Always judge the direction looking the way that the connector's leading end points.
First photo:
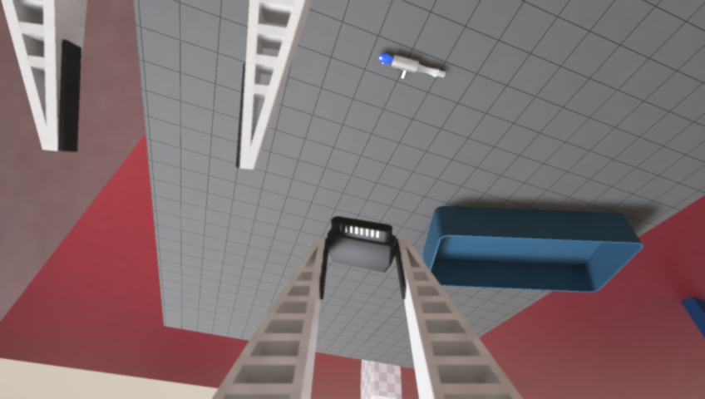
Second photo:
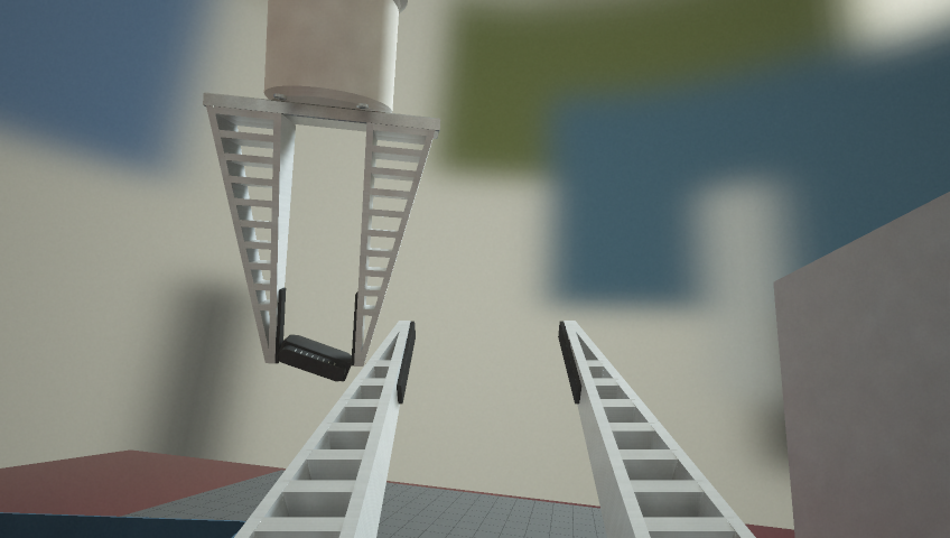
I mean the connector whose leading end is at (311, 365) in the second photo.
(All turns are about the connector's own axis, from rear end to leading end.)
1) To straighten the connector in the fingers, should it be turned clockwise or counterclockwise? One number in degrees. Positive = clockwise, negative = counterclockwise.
18

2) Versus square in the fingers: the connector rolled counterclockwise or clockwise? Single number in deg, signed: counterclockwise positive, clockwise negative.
18
